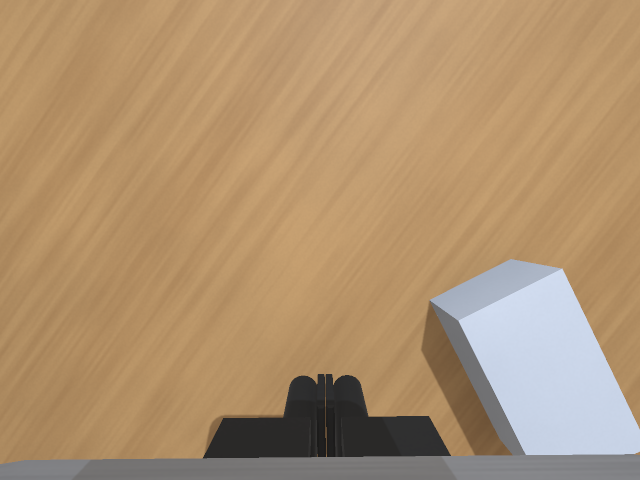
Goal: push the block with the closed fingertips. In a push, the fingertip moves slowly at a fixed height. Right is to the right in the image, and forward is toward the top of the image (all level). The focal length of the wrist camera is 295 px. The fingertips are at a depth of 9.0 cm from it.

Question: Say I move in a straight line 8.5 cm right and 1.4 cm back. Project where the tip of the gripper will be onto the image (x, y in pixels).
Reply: (605, 446)

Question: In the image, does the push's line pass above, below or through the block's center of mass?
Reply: Below it

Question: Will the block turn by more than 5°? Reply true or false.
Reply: true
